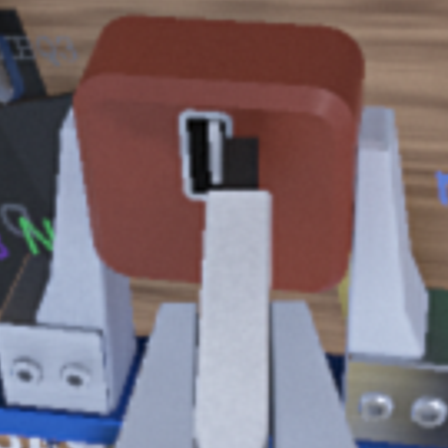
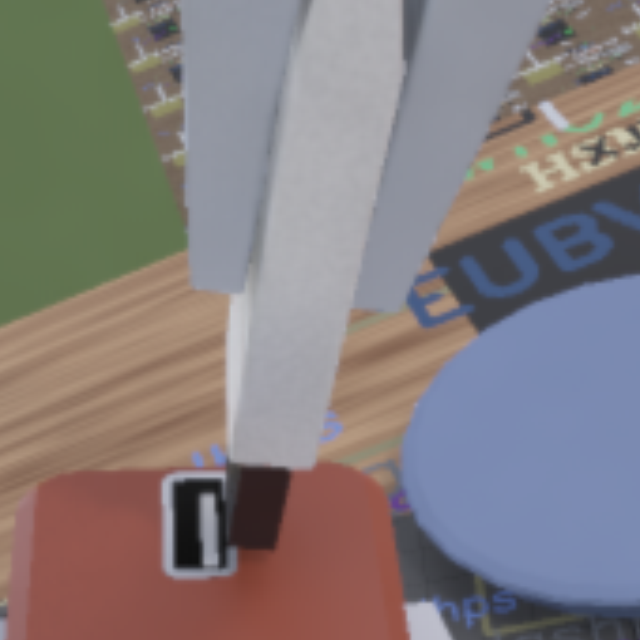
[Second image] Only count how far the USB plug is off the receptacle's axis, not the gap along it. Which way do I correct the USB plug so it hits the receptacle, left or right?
left
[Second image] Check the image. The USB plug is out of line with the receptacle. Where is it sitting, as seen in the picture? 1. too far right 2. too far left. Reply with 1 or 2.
1
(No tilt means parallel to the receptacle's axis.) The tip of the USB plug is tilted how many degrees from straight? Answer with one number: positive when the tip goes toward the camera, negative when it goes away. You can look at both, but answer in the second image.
-2.3°
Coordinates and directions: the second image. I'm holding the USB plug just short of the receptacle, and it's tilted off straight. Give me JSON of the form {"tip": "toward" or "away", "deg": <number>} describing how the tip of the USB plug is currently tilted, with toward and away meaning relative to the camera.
{"tip": "away", "deg": 2.3}
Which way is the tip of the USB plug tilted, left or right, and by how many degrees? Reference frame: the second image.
Left, 7.7 degrees
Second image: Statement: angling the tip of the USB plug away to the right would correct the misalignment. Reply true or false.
true
